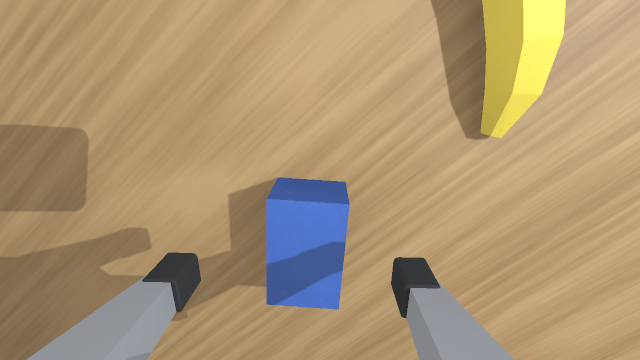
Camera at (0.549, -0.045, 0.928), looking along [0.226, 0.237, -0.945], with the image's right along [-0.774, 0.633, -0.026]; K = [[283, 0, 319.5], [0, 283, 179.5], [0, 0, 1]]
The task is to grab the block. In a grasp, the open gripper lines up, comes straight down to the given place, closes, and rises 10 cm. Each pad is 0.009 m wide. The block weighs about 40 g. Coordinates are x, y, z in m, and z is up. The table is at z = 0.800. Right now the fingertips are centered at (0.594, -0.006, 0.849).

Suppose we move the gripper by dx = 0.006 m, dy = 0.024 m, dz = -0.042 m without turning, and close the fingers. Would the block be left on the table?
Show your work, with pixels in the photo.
Open fingertips: (262, 252) and (391, 255)
Their height above the table: 0.007 m
Way in: clear.
The fingers overlap it by 0.020 m from their tips.
Width at the pads: 0.032 m
Once gripped, the pads press on it head-on.
Weight: about 40 g
Center of mass: (307, 241), 0.011 m horizontally from the middle of where it's gripped
The pads can hold that.
Answer: No

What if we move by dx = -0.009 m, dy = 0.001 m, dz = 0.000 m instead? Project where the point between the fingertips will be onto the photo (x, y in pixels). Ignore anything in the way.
(317, 256)

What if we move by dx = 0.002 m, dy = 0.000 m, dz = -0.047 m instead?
(303, 211)
